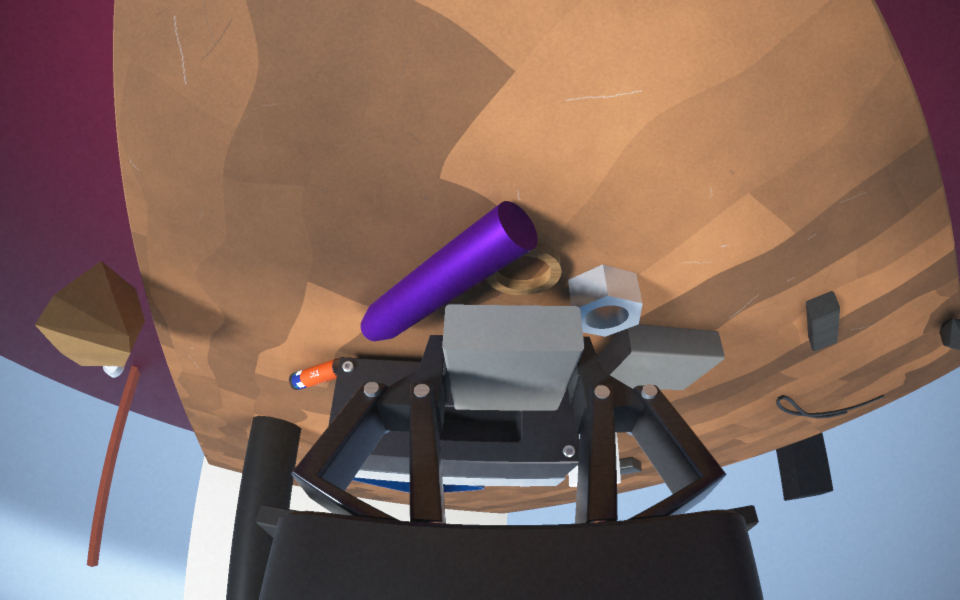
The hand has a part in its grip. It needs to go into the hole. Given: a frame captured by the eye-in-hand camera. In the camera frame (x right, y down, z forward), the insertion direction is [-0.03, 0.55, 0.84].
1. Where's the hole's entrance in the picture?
[476, 423]
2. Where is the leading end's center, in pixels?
[506, 392]
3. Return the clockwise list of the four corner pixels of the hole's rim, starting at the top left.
[432, 405], [520, 408], [521, 441], [430, 438]
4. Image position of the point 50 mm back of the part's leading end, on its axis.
[513, 330]
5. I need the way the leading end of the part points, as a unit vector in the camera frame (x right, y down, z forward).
[0.01, 0.55, 0.84]
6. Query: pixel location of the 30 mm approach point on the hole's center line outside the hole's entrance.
[477, 401]
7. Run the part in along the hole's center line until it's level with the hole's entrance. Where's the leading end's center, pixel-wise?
[500, 417]
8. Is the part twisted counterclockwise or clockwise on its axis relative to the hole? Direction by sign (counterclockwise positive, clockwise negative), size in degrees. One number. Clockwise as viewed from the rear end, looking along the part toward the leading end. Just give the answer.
0
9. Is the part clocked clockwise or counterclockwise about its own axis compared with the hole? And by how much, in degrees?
0 degrees
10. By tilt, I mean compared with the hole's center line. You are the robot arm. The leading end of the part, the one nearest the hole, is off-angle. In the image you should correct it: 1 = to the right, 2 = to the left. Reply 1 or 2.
2
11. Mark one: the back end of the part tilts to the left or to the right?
left
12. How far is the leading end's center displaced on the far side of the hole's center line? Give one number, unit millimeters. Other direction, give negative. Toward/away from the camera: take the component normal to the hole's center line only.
5.0
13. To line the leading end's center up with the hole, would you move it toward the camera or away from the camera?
toward
